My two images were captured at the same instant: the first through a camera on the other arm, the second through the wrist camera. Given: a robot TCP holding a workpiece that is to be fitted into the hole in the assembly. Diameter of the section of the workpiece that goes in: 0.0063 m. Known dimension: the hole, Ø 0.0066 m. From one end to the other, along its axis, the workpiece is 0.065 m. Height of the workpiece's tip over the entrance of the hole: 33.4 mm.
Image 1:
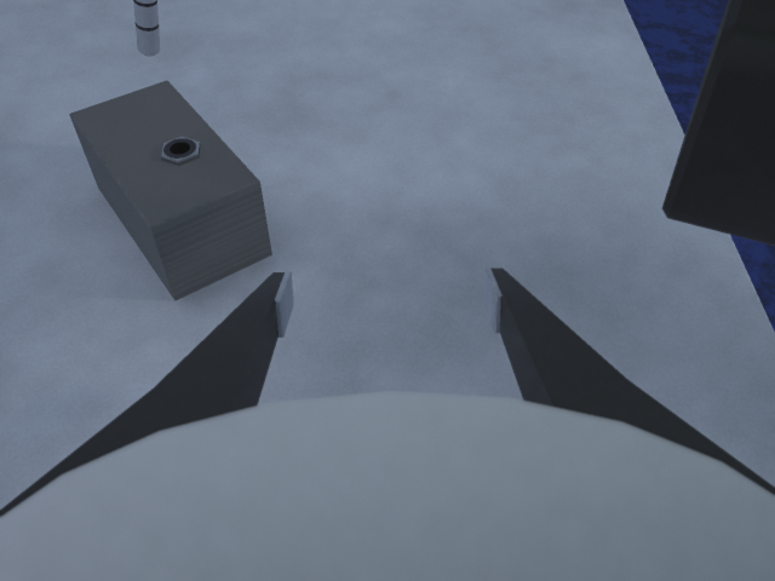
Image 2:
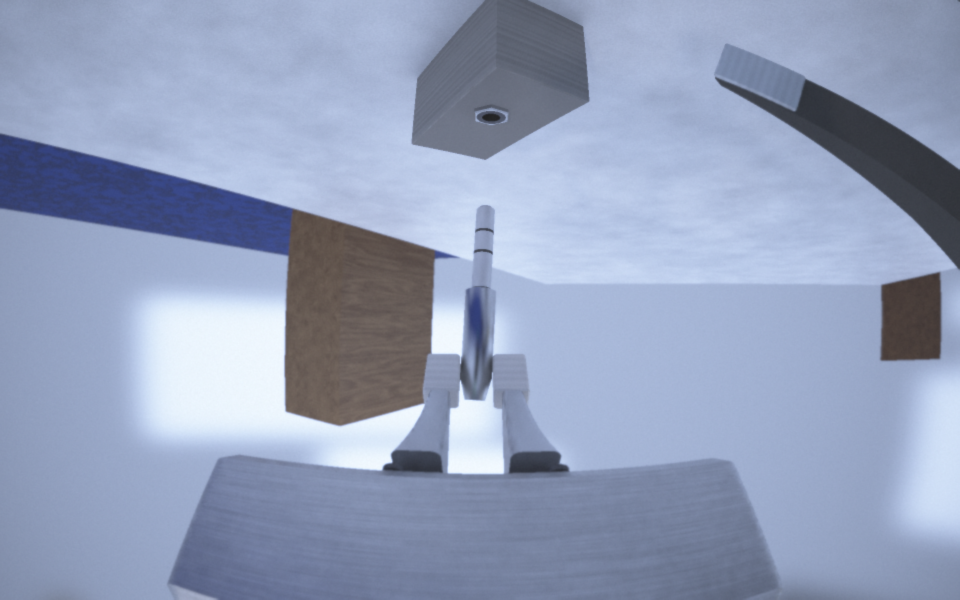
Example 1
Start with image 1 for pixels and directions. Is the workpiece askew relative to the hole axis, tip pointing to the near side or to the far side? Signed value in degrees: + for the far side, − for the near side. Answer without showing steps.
+7

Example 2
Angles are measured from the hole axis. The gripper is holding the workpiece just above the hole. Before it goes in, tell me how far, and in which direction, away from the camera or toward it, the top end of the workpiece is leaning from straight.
7 degrees, toward the camera

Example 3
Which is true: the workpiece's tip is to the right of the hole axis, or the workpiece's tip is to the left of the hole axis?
left

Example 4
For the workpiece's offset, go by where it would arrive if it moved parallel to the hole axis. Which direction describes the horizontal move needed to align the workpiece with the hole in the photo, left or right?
Right

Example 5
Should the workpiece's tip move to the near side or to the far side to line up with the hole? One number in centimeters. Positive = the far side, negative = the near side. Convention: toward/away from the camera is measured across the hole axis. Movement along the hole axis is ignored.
-0.29

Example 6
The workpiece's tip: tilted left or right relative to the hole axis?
left

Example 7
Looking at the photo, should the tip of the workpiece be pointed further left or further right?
It should be pointed further right.
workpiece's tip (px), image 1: [149, 51]
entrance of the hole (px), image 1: [179, 148]
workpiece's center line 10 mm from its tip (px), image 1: [146, 21]
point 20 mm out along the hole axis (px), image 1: [165, 95]
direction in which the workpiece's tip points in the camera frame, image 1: [-0.20, 0.60, 0.78]
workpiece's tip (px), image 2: [485, 207]
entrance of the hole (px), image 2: [491, 117]
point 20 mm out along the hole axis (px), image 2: [489, 168]
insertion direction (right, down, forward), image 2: [0.03, -1.00, 0.05]
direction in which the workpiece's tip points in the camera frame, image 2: [0.06, -0.97, 0.25]
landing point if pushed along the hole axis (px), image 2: [488, 121]
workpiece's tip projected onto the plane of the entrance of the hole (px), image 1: [174, 144]
